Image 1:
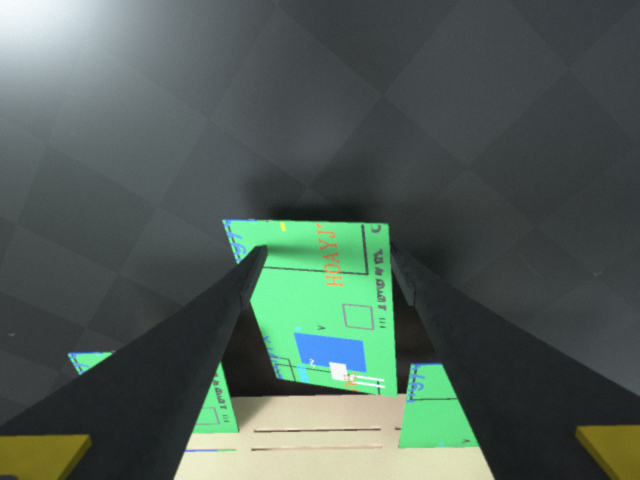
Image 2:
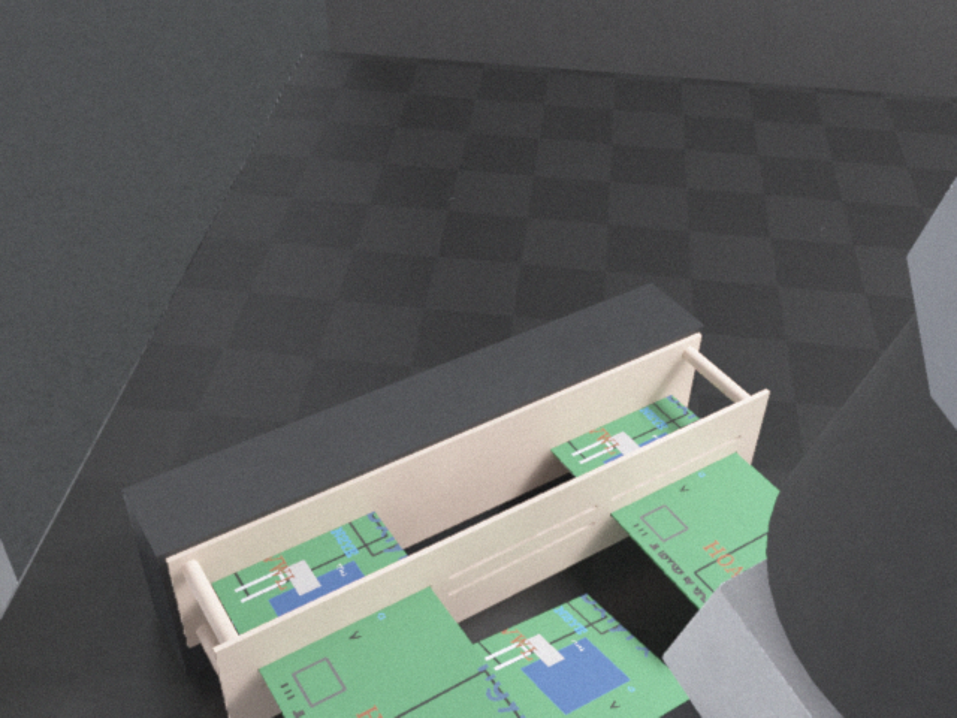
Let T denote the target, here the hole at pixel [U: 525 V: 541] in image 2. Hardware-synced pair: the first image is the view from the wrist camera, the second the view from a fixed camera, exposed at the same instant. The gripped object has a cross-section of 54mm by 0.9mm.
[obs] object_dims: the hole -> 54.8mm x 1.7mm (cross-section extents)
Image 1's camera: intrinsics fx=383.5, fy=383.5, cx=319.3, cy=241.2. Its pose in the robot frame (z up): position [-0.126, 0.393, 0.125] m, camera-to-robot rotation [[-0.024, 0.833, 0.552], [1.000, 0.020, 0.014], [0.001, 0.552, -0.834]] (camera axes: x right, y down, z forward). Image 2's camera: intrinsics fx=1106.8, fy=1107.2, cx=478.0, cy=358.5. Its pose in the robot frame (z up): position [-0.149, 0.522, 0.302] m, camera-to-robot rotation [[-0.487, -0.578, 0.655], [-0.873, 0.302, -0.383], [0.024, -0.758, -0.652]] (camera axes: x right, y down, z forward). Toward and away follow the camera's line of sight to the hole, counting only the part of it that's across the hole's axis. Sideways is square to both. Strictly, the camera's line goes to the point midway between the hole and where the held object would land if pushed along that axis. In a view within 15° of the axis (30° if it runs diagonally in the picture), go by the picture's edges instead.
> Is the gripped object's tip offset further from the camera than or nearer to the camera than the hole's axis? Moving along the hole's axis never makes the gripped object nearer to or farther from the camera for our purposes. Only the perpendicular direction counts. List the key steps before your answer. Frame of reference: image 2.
Image 2: leading end at [525, 621], hole at [525, 541]
Image 1: leading end at [334, 386], hole at [316, 447]
Let g be the gap along the axis, d the offset away from image 2's camera, and s the offset to the right in image 2
s ≈ -15.6 mm
In image 2 it looks 18.5 mm out along the axis: 0.86 g + 0.51 d + 0.01 s = 18.5
In image 1 it looks 22.7 mm out along the axis: 0.47 g + 0.82 d - 0.33 s = 22.7
Solving: g = 13.6 mm, d = 13.6 mm
Answer: further
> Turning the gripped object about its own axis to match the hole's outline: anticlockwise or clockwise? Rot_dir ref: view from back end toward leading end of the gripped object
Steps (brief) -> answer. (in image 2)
Across its leading end, its midline runs from [462, 649] to [582, 596]
Matched to the hole, that would run from [459, 666] to [586, 580]
So it's rolled about 16° clockwise
Answer: anticlockwise
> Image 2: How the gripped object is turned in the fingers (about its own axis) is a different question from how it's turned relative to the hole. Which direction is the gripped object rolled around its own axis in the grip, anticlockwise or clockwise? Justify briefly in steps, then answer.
Across its leading end, its midline runs from [462, 649] to [582, 596]
Square in the fingers, that would run from [459, 665] to [586, 580]
So it's rolled about 16° clockwise
Answer: clockwise
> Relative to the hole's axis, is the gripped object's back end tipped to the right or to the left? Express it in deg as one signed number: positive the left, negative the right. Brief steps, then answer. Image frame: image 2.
Leading end at [525, 621]
30 mm back along its center line: [593, 687]
If it were straight, that would be at [583, 695]
The difference has a component of 12.3 px to the right
At about 3.47 px/mm, that's 12.3 / 3.47 = 3.5 mm
Its back end leans asin(3.5 / 30) = 7° that way, so its leading end points to the left
Answer: -7
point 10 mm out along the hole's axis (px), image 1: [316, 434]
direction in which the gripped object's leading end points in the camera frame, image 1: [0.15, 0.81, 0.57]
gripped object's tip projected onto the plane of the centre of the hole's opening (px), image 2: [501, 590]
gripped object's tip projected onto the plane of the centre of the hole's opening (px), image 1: [334, 405]
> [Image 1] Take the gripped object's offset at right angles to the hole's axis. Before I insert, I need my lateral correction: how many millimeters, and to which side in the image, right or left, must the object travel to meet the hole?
8.5 mm, left
